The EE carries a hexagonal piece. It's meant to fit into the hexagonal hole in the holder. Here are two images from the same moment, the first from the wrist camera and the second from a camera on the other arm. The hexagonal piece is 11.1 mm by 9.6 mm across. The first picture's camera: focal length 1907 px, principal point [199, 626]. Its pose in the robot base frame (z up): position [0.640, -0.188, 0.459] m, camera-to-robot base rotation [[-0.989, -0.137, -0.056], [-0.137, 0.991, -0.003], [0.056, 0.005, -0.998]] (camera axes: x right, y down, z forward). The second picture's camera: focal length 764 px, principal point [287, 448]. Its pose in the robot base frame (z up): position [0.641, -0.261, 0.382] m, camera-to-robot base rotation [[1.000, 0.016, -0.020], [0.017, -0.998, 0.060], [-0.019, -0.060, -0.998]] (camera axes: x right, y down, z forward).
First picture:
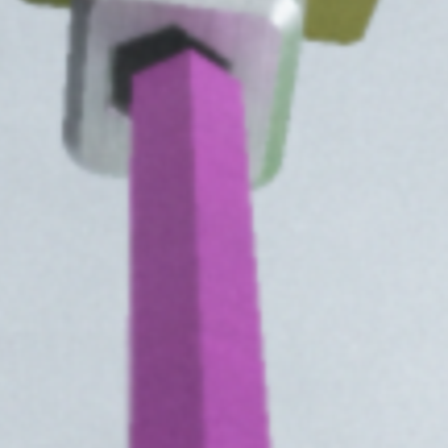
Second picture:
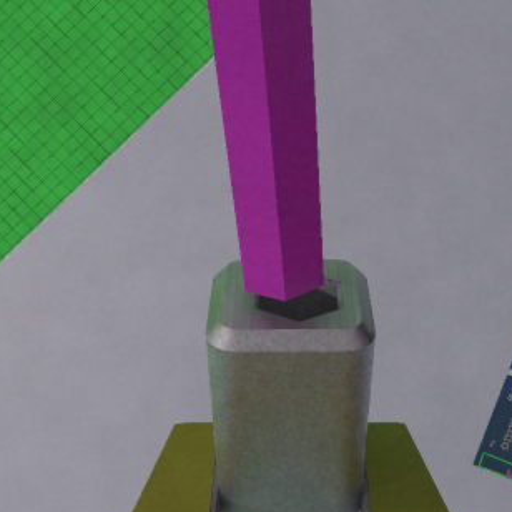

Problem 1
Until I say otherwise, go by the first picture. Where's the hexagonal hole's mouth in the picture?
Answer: [166, 86]
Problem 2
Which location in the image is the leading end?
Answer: [185, 108]
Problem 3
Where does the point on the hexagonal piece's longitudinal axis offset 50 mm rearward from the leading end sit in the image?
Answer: [196, 445]
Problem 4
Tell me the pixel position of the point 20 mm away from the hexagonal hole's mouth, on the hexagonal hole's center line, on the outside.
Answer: [150, 209]
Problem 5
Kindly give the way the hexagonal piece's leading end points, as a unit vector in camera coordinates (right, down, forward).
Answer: [-0.02, -0.67, 0.74]
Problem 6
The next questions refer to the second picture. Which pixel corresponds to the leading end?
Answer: [284, 275]
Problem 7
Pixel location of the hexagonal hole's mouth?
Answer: [299, 294]
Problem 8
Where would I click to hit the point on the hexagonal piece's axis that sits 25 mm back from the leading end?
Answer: [264, 61]
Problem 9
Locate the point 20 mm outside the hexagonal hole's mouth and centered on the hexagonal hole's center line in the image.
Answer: [300, 131]
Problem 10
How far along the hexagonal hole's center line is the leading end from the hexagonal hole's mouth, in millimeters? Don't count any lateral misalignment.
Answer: 2.3 mm
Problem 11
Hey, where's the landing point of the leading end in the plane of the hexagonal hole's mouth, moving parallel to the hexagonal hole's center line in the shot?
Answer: [284, 292]
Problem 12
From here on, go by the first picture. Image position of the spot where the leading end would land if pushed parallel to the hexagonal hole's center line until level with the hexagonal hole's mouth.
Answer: [187, 94]
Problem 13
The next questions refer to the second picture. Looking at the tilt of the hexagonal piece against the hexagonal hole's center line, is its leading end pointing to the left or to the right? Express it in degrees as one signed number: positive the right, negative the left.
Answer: 4
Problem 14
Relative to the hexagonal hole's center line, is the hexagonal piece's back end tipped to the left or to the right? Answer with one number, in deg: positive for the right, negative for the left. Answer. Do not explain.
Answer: -4
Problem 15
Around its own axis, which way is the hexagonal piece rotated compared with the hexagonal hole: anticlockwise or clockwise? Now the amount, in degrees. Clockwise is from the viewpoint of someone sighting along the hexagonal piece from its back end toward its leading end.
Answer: anticlockwise, 2 degrees
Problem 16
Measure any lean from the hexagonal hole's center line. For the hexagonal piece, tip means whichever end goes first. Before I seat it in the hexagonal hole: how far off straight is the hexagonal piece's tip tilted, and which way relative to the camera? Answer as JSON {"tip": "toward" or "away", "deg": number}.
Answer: {"tip": "away", "deg": 3}
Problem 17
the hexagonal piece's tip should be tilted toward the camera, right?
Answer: yes
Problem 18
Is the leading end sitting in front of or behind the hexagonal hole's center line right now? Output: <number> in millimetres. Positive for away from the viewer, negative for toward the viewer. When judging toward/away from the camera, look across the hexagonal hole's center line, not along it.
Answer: 0.5
